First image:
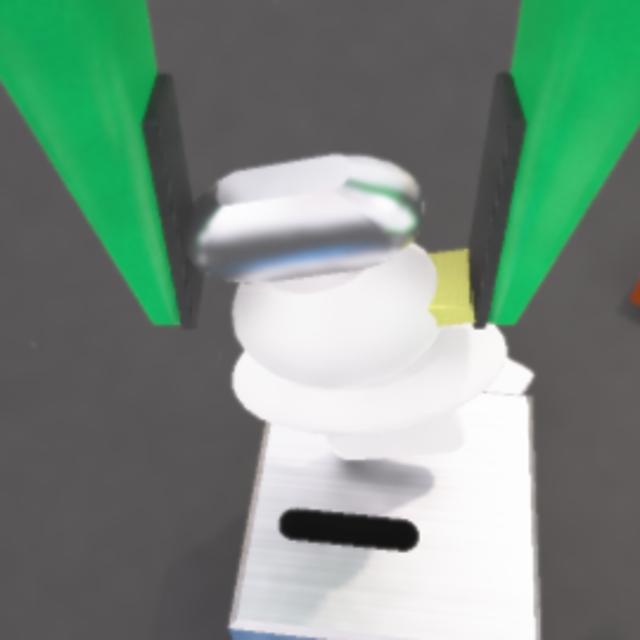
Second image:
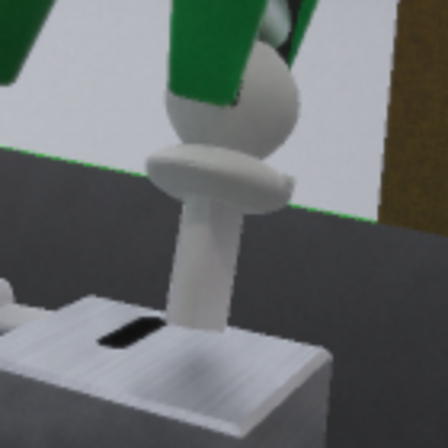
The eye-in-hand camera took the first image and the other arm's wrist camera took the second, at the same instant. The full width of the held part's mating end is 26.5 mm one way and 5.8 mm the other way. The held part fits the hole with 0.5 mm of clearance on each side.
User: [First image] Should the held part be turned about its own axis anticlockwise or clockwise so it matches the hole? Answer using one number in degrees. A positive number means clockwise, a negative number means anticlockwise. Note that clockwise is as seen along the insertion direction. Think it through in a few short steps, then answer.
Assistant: Across its tip, its midline runs from (339, 448) to (462, 439)
Matched to the hole, that would run from (339, 446) to (462, 442)
So it's rolled about 3° anticlockwise
So: +3
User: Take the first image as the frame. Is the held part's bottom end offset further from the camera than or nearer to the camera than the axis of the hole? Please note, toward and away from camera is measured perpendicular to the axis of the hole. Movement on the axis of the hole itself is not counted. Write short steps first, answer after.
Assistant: The first image: tip at (399, 444), hole at (348, 529)
The second image: tip at (195, 327), hole at (134, 331)
Let g be the gap along the axis, d the offset away from the first image's camera, and s the offset to the right in the first image
s ≈ 8.6 mm
In the first image it looks 16.6 mm out along the axis: 0.37 g + 0.93 d - 0.07 s = 16.6
In the second image it looks 2.1 mm out along the axis: 0.96 g - 0.11 d - 0.27 s = 2.1
Solving: g = 6.4 mm, d = 15.9 mm
So: further
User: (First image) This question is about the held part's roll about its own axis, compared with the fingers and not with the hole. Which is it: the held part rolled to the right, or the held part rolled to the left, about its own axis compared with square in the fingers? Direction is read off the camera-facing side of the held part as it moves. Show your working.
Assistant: Across its tip, its midline runs from (339, 448) to (462, 439)
Square in the fingers, that would run from (339, 452) to (462, 435)
So it's rolled about 4° to the left
So: left
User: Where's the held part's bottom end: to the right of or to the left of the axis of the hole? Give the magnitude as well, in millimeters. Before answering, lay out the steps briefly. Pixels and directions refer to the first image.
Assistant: Tip at (399, 444), hole at (348, 529)
Gap along the axis ≈ 6.5 mm
Pushed straight in, it lands at (397, 459)
Its miss has a component of 43.6 px to the right
Scale that way ≈ 5.06 px/mm
Offset = 43.6 / 5.06 = 8.6 mm
So: 8.6 mm right
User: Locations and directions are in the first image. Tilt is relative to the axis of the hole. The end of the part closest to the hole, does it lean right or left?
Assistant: It leans right.
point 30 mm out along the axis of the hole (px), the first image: (349, 459)
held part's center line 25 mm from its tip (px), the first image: (369, 377)
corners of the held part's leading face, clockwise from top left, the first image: (340, 436), (462, 427), (463, 452), (338, 461)
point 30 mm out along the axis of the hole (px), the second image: (144, 191)
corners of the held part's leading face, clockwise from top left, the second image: (162, 322), (199, 326), (226, 332), (191, 329)
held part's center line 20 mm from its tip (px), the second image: (211, 226)
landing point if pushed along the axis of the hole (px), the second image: (193, 360)
